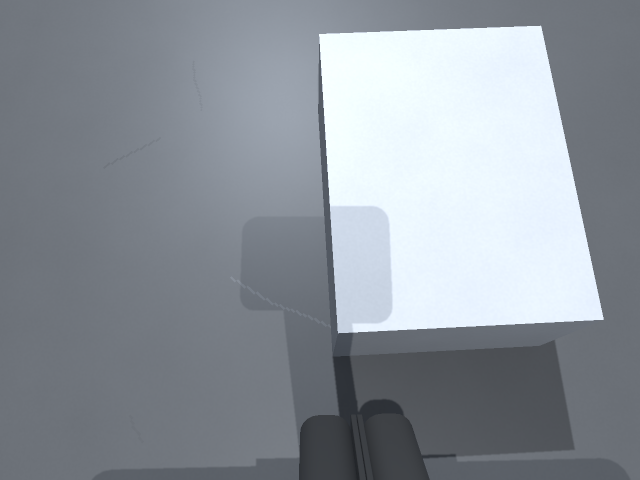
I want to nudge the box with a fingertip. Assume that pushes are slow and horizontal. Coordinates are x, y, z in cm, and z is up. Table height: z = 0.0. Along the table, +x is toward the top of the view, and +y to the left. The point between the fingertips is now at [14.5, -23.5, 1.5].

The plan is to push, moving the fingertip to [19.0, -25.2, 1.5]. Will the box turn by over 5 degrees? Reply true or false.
false
